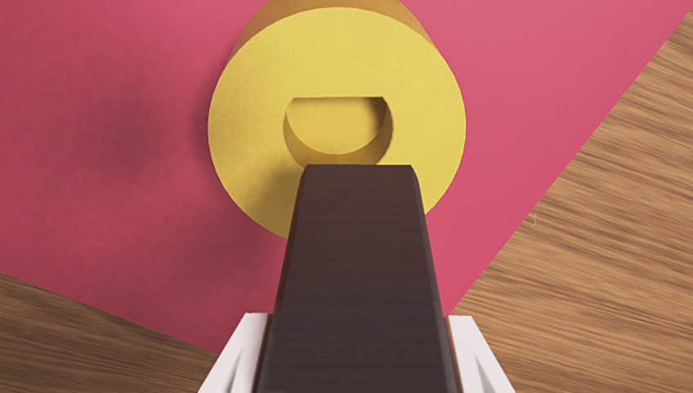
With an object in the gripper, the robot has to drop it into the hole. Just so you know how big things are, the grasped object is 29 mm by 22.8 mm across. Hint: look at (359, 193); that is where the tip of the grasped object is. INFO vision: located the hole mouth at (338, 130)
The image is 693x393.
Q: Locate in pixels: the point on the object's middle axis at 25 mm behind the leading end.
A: (358, 251)
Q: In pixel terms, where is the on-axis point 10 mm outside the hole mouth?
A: (339, 144)
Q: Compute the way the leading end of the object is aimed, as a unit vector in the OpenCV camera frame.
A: [0.02, -0.47, 0.88]
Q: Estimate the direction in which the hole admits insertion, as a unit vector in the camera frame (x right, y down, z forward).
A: [-0.04, -0.47, 0.88]
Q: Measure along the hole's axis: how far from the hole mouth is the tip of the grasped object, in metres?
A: 0.040 m
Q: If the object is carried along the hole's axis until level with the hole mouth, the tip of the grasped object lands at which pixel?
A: (350, 130)
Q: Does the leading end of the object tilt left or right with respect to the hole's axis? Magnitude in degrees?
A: 4° right
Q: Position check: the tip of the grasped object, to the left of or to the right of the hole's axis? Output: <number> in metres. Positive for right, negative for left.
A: 0.004
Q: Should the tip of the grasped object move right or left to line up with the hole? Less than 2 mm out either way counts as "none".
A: left
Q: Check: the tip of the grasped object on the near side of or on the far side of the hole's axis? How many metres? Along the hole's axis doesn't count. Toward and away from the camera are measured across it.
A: 0.000 m
